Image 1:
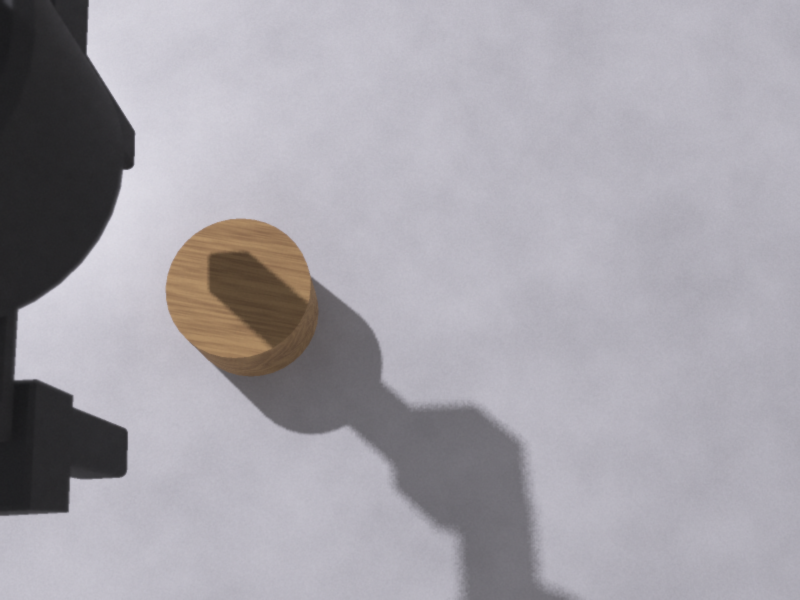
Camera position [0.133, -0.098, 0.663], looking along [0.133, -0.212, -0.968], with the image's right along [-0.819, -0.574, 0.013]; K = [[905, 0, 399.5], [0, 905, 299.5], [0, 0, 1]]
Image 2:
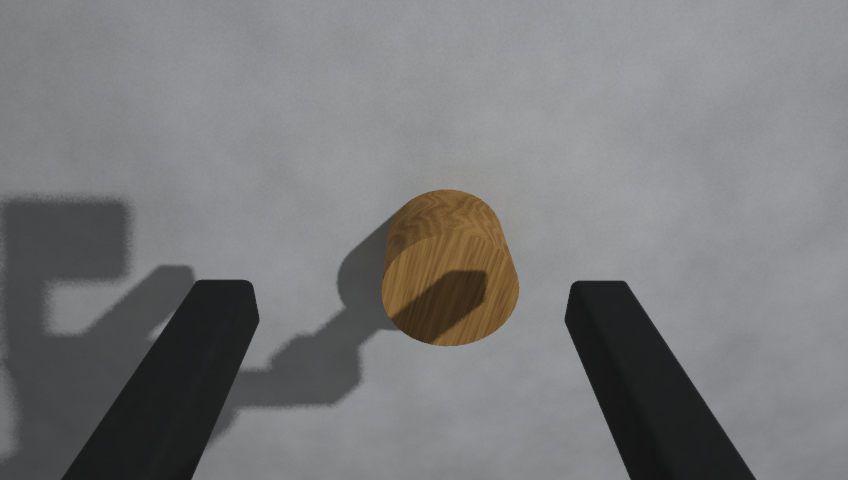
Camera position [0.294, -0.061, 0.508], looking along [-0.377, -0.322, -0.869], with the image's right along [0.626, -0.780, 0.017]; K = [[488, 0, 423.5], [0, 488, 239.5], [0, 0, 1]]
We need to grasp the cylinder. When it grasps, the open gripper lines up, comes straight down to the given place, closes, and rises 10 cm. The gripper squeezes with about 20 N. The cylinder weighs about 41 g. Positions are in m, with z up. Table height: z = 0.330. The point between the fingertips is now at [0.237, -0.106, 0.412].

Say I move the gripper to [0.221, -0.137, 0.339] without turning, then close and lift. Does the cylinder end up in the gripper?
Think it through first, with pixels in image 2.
Open fingertips: [356, 256] and [542, 257]
Their height above the table: 0.009 m
Way in: clear.
The fingers overlap it by 0.028 m from their tips.
Width at the pads: 0.048 m
Once gripped, the pads press on it head-on.
Weight: about 41 g
Center of mass: [447, 266], 0.002 m horizontally from the middle of where it's gripped
The pads can hold that.
Answer: Yes.

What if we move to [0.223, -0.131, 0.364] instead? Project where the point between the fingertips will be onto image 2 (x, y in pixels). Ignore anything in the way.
[443, 281]

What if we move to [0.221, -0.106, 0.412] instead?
[374, 342]
